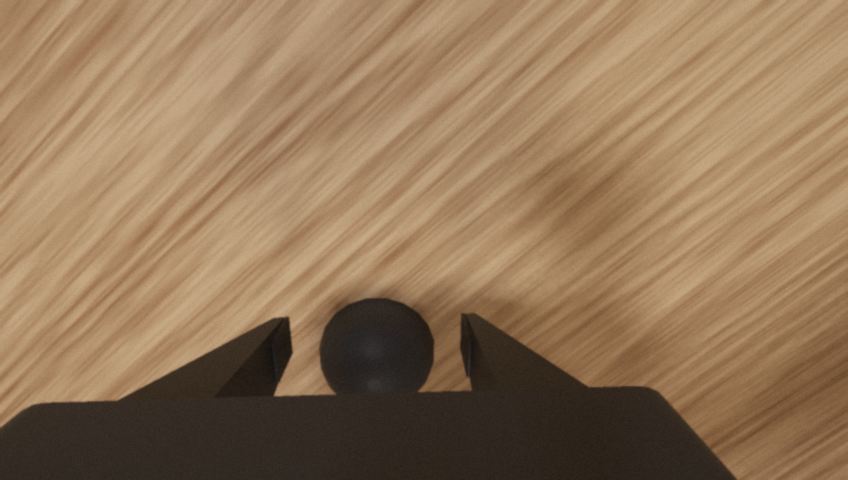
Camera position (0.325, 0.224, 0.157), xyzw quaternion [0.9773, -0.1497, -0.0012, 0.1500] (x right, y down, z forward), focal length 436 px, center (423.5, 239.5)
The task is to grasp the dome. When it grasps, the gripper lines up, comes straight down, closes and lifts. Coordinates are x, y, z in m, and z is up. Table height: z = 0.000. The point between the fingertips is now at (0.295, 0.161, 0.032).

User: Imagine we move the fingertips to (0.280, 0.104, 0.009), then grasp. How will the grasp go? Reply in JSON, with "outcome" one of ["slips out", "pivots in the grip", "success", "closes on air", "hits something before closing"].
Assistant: {"outcome": "closes on air"}

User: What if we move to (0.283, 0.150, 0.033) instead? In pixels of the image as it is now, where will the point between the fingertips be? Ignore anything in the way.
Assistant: (350, 372)

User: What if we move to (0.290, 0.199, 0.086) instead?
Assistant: (260, 309)

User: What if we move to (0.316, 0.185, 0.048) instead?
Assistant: (415, 262)
